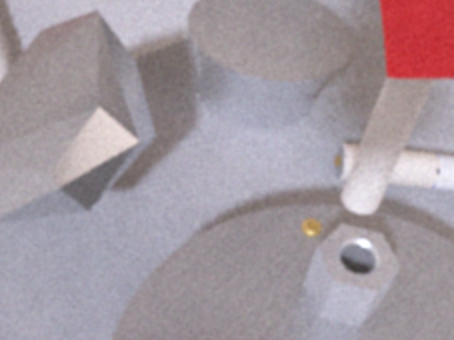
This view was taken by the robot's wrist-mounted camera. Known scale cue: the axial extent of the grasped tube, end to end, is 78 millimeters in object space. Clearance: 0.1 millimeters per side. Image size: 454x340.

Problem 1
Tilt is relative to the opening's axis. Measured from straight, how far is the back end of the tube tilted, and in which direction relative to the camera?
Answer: 2°, away from the camera
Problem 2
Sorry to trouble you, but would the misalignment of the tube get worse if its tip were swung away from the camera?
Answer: No
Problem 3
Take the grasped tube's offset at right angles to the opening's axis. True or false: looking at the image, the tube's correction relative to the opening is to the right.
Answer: True
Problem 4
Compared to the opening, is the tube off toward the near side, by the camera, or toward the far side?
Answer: Toward the far side, 4.6 mm.
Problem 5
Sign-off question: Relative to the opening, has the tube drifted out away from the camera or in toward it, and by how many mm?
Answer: Out away from the camera, 4.6 mm
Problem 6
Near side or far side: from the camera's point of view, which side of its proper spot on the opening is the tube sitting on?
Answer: Far side
